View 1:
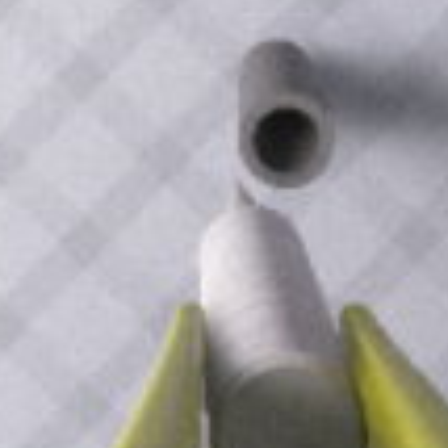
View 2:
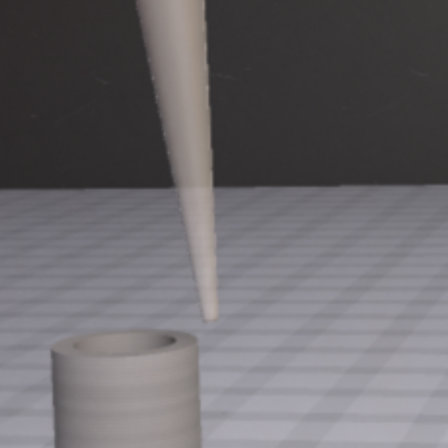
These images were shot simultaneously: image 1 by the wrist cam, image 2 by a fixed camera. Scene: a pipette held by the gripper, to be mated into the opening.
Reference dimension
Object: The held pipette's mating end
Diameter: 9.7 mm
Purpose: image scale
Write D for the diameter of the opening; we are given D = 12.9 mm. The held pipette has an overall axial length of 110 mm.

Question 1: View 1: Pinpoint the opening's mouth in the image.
(286, 140)
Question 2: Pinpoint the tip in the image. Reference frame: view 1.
(236, 183)
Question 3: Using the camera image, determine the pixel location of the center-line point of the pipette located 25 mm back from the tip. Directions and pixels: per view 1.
(243, 216)
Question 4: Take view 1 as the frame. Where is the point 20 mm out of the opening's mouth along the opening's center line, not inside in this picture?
(290, 169)
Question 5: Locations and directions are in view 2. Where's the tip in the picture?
(210, 320)
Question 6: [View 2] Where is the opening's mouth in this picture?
(124, 342)
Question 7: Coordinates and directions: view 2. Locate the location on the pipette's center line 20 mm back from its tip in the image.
(190, 159)
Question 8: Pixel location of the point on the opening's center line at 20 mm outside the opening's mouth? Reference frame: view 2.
(118, 184)
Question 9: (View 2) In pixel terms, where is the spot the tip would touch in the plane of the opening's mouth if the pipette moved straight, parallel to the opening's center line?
(211, 345)
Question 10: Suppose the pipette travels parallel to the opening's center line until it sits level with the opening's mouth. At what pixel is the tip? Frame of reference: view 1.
(237, 179)
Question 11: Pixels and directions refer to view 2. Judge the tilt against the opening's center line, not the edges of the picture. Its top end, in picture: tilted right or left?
left
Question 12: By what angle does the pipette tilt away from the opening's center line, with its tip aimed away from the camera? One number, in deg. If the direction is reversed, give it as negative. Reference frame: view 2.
-1
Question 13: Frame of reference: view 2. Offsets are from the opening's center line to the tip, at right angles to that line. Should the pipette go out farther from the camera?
Yes
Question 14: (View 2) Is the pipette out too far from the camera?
No
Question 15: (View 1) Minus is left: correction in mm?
9.3 mm
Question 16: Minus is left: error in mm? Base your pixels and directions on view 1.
-9.3 mm
